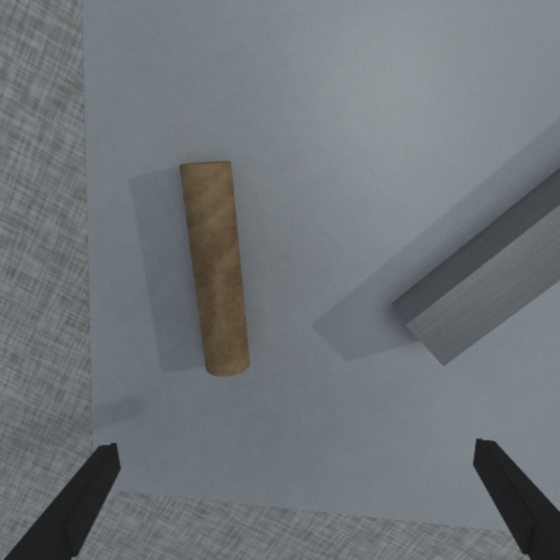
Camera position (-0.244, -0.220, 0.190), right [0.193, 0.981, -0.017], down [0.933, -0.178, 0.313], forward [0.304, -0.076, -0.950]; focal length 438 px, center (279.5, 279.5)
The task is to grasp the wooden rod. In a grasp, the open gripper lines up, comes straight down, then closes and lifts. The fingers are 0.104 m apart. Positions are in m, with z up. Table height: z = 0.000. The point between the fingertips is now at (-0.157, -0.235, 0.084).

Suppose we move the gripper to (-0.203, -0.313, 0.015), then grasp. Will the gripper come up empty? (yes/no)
yes
